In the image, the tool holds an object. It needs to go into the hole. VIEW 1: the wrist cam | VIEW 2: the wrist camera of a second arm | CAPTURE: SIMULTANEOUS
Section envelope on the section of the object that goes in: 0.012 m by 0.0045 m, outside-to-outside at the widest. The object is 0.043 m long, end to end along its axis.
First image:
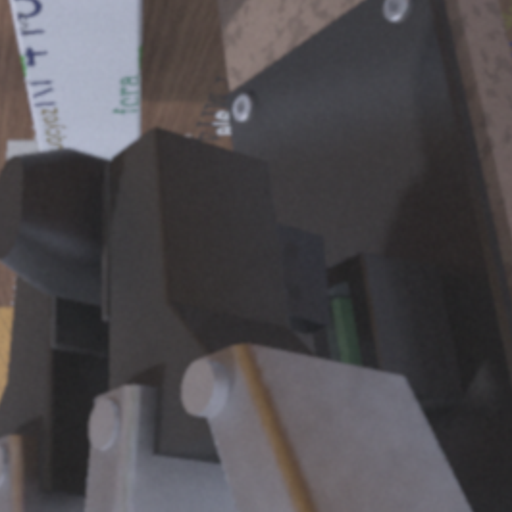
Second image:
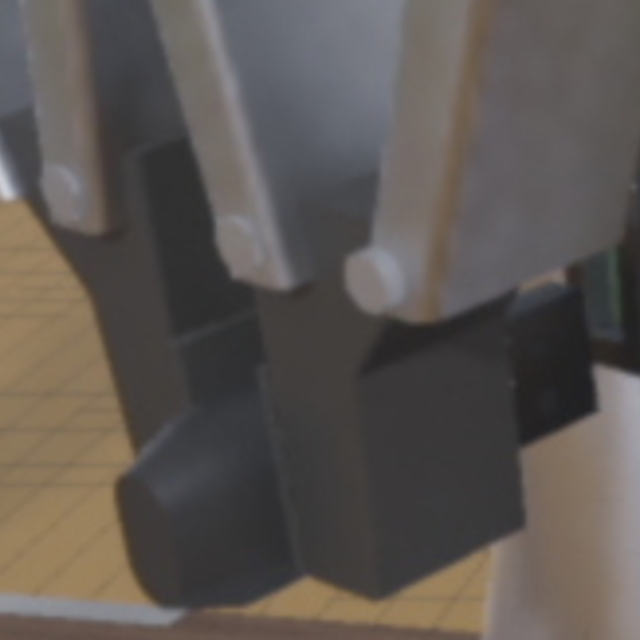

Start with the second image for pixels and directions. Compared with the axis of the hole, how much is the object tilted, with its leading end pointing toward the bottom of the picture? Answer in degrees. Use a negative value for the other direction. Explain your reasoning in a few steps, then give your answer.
Leading end at [576, 345]
30 mm back along its center line: [289, 476]
If it were straight, that would be at [276, 440]
The difference has a component of 38.5 px toward the bottom of the picture
At about 12.4 px/mm, that's 38.5 / 12.4 = 3.1 mm
Its tail end leans asin(3.1 / 30) = 6° that way, so its leading end points toward the top of the picture
Final answer: -6
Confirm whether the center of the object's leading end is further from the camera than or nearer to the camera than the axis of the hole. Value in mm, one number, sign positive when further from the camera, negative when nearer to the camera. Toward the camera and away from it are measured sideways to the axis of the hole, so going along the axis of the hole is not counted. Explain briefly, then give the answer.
The second image: leading end at [576, 345], hole at [599, 273]
The first image: leading end at [316, 285], hole at [341, 332]
Let g be the gap along the axis, d the offset away from the second image's camera, and s the offset downward in the second image
s ≈ 5.5 mm
In the second image it looks 3.8 mm out along the axis: 0.81 g + 0.59 d - 0.01 s = 3.8
In the first image it looks 3.7 mm out along the axis: 0.71 g - 0.52 d + 0.48 s = 3.7
Solving: g = 3.1 mm, d = 2.2 mm
Final answer: 2.2
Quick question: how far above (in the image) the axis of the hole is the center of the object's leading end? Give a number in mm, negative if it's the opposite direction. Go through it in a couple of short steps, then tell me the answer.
Leading end at [576, 345], hole at [599, 273]
Gap along the axis ≈ 3.2 mm
Pushed straight in, it lands at [604, 336]
Its miss has a component of 61.8 px toward the bottom of the picture
Scale that way ≈ 11.23 px/mm
Offset = 61.8 / 11.23 = 5.5 mm
Final answer: -5.5
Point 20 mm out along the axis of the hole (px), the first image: [217, 317]
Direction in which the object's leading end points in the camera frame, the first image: [0.84, 0.22, 0.50]
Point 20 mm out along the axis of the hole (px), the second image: [408, 329]
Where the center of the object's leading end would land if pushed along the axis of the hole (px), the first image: [334, 288]
